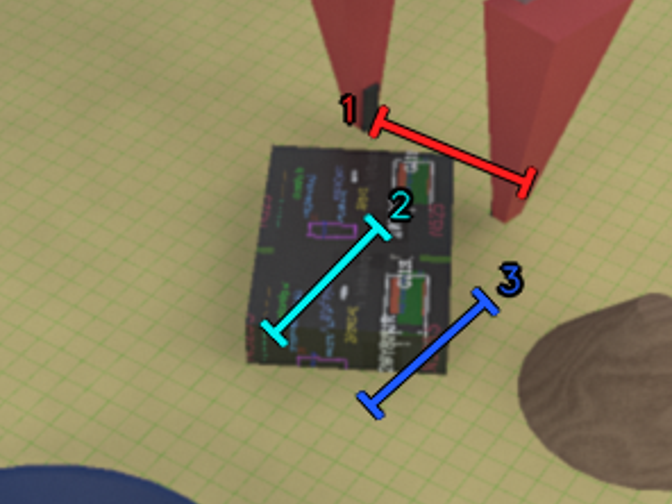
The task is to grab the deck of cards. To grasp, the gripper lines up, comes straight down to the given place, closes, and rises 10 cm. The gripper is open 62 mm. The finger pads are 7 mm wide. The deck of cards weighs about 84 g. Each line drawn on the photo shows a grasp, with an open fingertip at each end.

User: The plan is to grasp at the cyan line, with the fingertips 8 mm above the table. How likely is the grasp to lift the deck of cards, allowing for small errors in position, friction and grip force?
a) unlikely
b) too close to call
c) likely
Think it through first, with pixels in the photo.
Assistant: Open fingertips: (274, 333) and (377, 227)
Way in: a finger hits the deck of cards at (279, 318).
Answer: a
